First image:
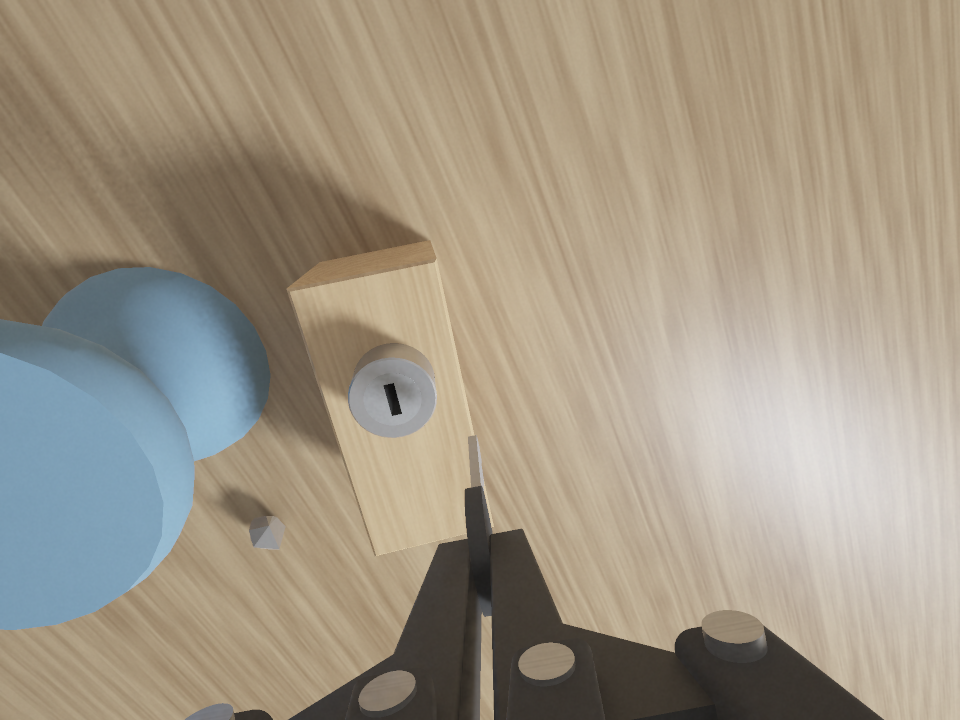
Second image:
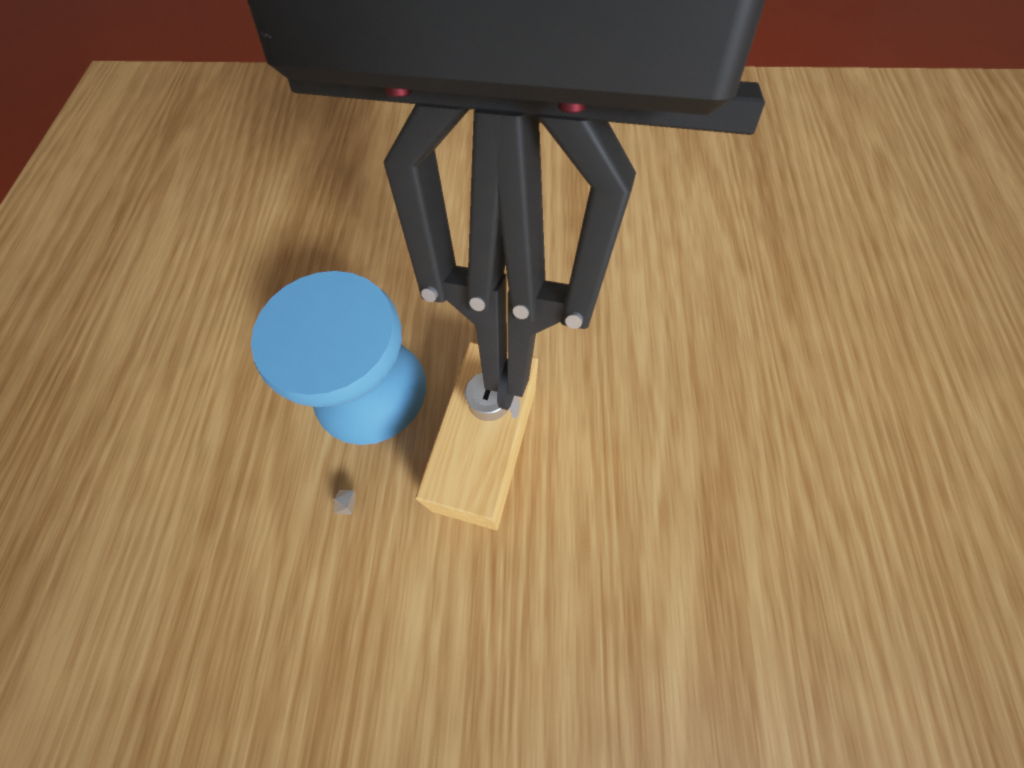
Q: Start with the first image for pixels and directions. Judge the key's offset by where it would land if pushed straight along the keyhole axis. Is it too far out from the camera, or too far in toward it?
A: Too far out from the camera, 7.8 mm.
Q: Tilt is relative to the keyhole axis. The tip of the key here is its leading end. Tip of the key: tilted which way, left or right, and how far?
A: 4° to the right
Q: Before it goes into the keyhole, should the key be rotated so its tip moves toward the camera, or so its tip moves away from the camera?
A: It should be rotated so its tip moves away from the camera.
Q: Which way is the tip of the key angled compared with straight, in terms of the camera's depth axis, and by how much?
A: Toward the camera, 2°
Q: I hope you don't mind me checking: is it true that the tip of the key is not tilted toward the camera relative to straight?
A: No
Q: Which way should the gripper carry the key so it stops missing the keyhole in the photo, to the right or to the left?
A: It should carry it to the left.
